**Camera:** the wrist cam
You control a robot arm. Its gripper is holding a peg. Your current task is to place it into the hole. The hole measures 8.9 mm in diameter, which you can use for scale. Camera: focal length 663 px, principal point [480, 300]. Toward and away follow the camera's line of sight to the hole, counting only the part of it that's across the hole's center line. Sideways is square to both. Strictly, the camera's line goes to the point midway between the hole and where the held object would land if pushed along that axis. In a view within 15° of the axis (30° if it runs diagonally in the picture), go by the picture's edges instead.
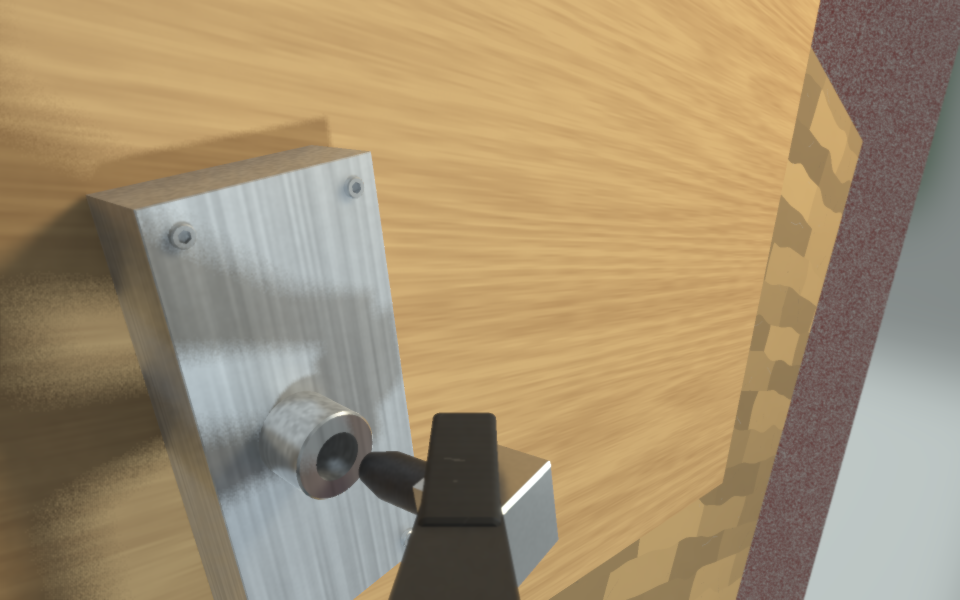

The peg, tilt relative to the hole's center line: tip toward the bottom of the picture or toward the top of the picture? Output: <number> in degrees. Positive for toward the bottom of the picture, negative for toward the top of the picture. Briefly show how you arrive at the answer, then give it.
Tip at [370, 467]
30 mm back along its center line: [507, 522]
If it were straight, that would be at [497, 542]
The difference has a component of 22.6 px toward the top of the picture
At about 6.95 px/mm, that's 22.6 / 6.95 = 3.3 mm
Its back end leans asin(3.3 / 30) = 6° that way, so its tip points toward the bottom of the picture
Answer: 6
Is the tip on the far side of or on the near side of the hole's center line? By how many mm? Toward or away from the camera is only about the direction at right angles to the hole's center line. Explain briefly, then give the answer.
Tip at [370, 467], hole at [337, 456]
Gap along the axis ≈ 3.6 mm
Pushed straight in, it lands at [358, 460]
Its miss has a component of 19.2 px to the far side
Scale that way ≈ 3.95 px/mm
Offset = 19.2 / 3.95 = 4.9 mm
Answer: 4.9 mm to the far side
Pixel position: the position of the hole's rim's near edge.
[321, 447]
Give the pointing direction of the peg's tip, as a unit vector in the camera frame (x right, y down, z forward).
[-0.79, -0.12, 0.60]
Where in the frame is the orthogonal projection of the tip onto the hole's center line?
[350, 464]
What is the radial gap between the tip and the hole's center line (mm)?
5.0
